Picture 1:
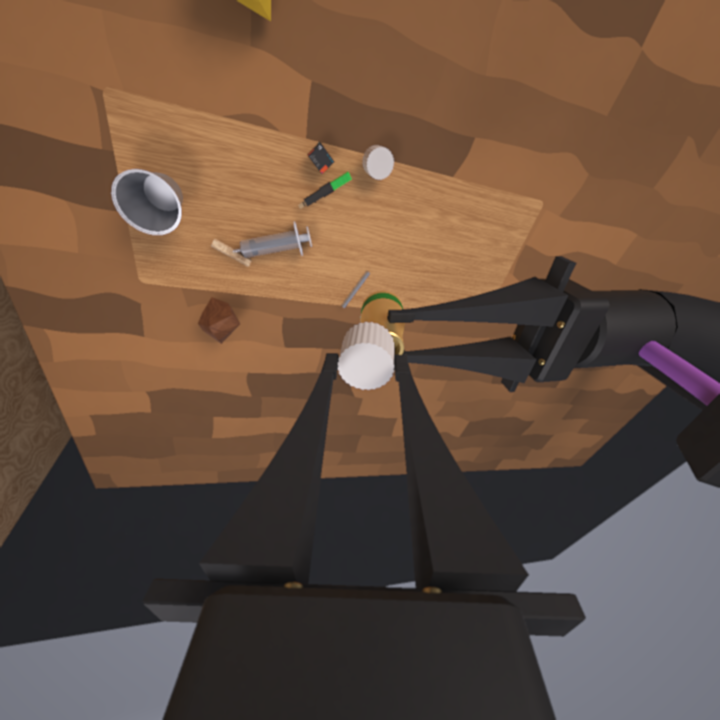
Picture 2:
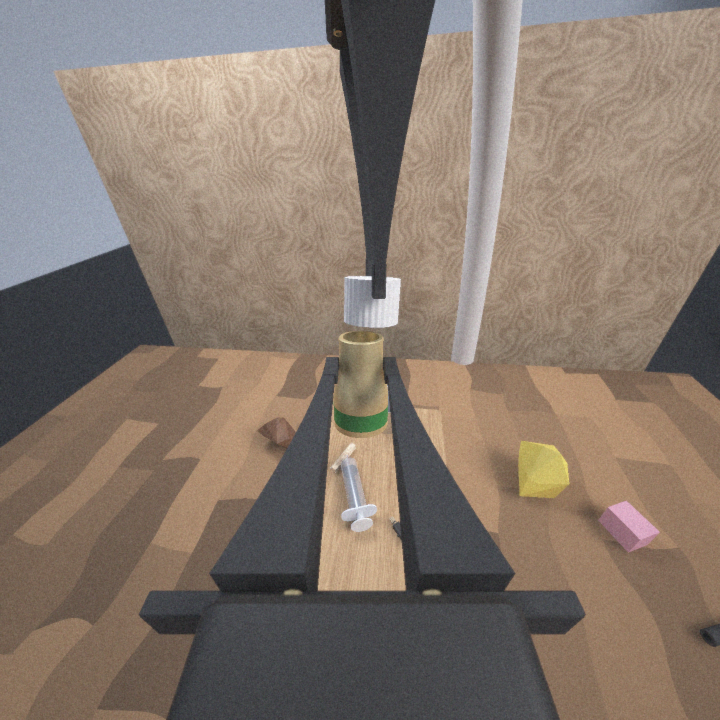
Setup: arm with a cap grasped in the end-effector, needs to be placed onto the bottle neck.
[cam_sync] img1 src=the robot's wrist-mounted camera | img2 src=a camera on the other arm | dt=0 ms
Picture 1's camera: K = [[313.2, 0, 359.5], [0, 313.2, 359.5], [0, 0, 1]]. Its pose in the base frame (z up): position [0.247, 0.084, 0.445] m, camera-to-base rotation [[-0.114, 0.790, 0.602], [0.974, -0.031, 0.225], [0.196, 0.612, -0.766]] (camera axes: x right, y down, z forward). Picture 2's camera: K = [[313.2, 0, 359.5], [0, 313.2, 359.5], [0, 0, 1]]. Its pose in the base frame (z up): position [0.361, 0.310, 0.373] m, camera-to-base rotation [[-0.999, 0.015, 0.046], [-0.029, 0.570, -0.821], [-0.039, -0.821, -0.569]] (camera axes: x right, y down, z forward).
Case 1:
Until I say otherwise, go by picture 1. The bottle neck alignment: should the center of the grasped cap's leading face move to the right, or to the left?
Right

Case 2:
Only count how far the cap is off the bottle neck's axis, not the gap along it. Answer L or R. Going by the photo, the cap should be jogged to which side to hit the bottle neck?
R

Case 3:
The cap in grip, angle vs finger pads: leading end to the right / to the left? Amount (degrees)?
Right, 3.2°

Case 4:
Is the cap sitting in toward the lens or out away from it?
in

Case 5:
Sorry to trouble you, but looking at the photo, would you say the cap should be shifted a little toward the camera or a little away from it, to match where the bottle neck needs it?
away
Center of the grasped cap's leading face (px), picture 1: (368, 344)
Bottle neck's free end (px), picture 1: (384, 349)
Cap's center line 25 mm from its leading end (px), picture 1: (365, 366)
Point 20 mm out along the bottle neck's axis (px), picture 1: (385, 366)
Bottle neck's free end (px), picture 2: (361, 336)
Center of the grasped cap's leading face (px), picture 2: (370, 321)
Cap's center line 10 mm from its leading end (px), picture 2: (371, 305)
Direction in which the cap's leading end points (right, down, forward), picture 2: [-0.03, 0.95, 0.31]
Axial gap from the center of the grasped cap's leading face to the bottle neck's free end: 6.1 mm
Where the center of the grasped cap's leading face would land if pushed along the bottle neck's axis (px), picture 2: (370, 331)
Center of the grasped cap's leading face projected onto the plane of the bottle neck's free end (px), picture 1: (368, 340)
